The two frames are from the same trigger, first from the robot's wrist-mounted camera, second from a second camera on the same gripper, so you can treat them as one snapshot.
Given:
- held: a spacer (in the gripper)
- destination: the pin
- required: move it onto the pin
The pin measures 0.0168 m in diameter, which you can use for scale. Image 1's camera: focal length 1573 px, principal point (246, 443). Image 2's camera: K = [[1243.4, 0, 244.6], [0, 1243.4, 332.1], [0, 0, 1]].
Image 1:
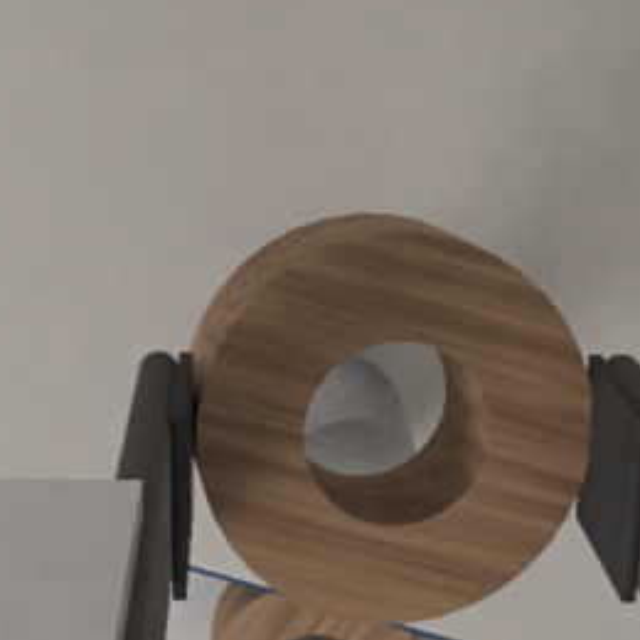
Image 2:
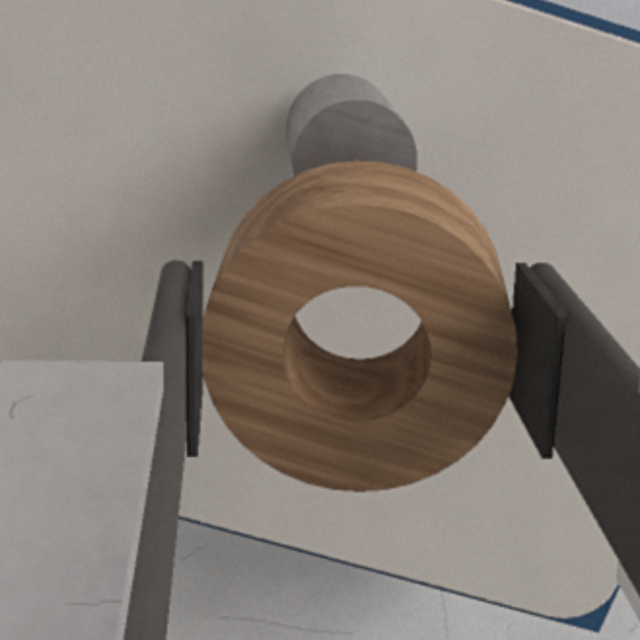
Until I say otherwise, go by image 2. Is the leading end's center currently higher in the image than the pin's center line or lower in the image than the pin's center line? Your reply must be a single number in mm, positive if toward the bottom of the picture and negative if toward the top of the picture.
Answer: +15.2
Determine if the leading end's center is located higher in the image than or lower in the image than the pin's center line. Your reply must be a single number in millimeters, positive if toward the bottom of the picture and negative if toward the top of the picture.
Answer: +15.2
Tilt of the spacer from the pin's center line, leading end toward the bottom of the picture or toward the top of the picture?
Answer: up
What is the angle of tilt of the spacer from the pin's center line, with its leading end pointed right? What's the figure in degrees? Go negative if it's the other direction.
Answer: +6.0
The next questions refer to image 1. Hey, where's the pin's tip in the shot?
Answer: (350, 490)
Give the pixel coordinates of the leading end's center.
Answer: (362, 393)
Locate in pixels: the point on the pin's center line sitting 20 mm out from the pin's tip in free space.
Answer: (364, 562)
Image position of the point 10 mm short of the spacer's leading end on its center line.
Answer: (381, 416)
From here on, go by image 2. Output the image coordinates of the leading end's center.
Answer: (359, 298)
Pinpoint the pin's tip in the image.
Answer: (354, 162)
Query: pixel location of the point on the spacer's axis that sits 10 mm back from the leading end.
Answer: (357, 329)
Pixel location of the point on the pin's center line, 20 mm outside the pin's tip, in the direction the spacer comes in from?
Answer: (369, 196)
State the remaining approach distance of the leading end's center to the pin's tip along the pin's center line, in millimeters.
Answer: 12.1 mm
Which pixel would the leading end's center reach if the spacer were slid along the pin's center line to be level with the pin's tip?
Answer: (351, 271)
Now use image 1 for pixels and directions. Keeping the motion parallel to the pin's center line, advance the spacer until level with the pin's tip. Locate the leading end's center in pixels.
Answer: (354, 360)
